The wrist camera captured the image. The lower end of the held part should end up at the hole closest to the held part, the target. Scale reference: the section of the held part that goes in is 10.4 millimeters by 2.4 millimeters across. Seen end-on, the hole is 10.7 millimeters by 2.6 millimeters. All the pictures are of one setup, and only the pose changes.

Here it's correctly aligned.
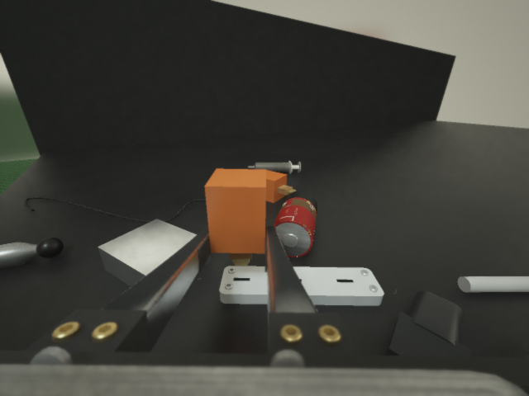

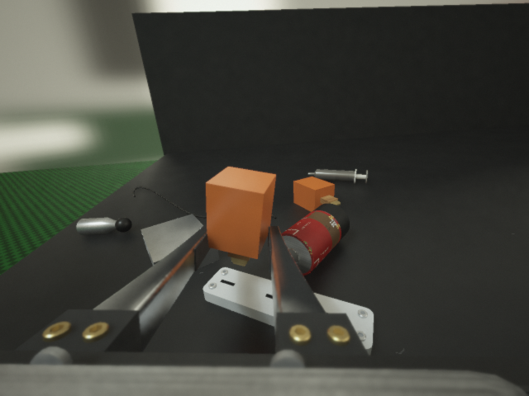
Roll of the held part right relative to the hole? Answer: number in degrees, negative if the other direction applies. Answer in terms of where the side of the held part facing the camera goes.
11
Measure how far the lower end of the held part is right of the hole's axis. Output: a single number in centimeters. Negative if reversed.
0.89
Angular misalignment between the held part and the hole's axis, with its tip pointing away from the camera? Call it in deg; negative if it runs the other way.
5
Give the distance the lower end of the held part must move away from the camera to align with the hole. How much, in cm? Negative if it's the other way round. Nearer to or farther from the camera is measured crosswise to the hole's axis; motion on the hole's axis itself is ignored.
0.40
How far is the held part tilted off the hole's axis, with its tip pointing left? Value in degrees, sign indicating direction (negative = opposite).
7
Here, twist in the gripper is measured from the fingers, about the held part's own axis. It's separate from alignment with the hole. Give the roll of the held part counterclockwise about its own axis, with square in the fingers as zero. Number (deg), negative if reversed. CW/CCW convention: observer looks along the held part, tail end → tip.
-14
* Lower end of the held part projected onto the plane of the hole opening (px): (241, 284)
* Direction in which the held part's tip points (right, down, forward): [-0.09, 0.90, 0.43]

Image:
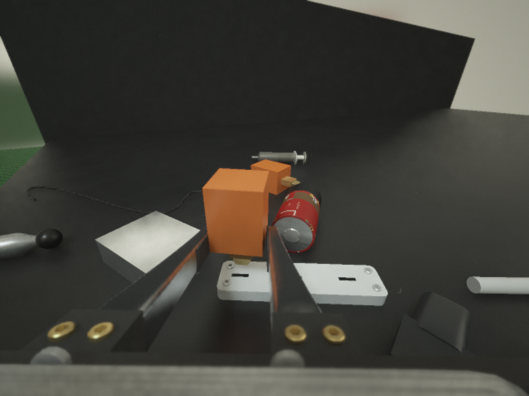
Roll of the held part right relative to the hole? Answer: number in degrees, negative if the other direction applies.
-5
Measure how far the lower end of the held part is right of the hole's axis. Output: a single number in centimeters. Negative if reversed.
0.14
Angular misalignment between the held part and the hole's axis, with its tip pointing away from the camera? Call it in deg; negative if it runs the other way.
0
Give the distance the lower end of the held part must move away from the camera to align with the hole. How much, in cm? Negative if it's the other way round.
-0.31
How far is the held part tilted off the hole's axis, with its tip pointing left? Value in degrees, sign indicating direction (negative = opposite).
0
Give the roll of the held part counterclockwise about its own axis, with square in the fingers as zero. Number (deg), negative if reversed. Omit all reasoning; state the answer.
-6
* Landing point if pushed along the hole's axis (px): (242, 271)
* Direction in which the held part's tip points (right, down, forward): [-0.02, 0.89, 0.45]
